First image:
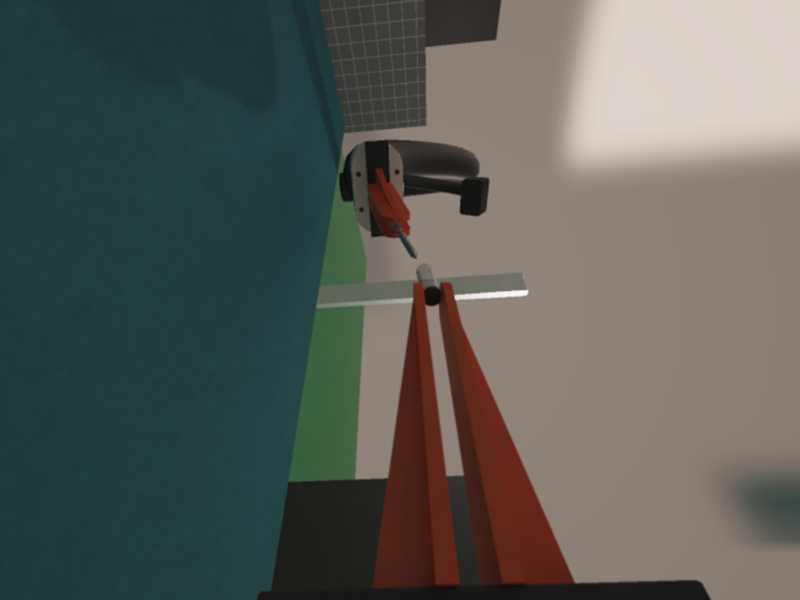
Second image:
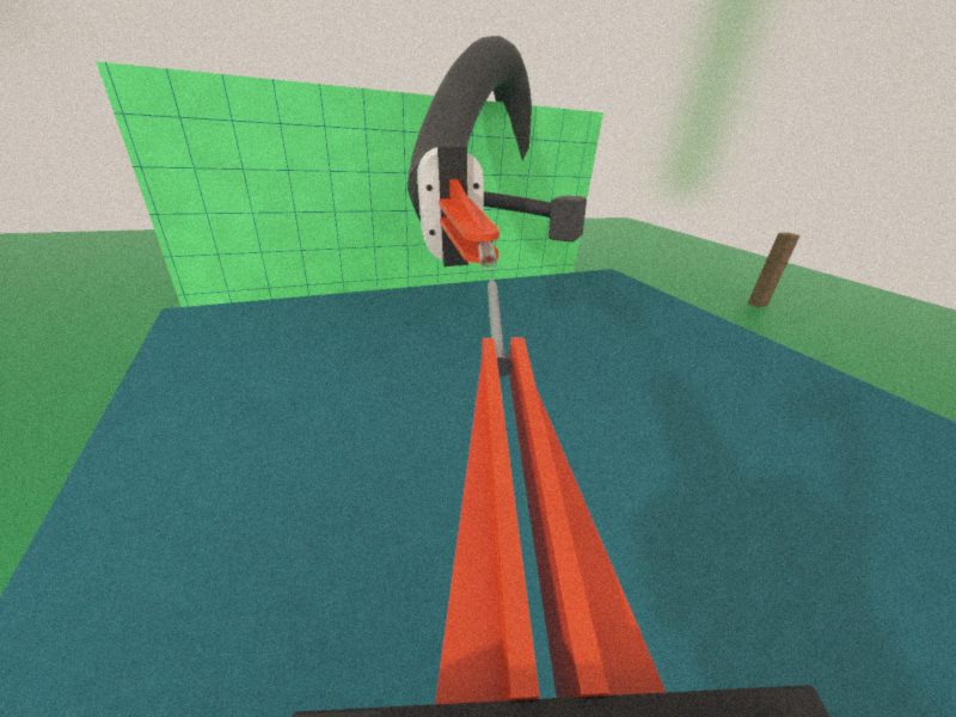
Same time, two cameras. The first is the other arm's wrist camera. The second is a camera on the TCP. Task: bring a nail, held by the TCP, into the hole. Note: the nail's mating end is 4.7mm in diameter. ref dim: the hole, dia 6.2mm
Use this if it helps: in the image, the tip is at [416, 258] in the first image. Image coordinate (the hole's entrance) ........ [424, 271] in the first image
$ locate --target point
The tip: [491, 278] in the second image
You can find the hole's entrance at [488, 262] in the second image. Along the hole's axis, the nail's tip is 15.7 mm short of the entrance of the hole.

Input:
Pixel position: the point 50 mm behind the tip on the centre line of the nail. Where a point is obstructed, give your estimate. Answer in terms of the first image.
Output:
[399, 231]

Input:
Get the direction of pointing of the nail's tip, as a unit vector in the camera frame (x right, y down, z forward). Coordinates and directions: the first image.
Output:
[0.19, 0.50, -0.85]

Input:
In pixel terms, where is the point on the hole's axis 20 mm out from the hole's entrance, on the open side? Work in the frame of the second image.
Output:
[491, 277]

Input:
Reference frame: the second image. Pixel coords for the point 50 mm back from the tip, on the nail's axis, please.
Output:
[497, 341]

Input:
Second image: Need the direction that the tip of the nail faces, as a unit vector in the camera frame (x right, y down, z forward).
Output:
[-0.02, -0.68, 0.73]

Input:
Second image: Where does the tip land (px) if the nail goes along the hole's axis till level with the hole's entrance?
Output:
[489, 266]

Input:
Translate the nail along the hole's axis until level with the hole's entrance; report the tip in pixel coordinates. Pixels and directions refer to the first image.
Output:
[419, 270]

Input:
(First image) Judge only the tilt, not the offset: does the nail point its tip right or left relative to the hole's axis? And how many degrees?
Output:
right, 8°

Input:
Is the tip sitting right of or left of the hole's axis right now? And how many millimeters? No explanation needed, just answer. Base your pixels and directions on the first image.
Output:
left, 2.2 mm

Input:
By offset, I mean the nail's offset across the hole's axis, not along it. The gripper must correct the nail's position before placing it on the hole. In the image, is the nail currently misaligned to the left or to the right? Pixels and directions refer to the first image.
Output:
To the left

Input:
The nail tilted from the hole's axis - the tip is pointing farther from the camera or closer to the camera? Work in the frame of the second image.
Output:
closer

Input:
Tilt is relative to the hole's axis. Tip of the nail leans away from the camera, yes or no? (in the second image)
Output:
No

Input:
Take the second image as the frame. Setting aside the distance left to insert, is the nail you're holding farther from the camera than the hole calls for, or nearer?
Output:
Farther
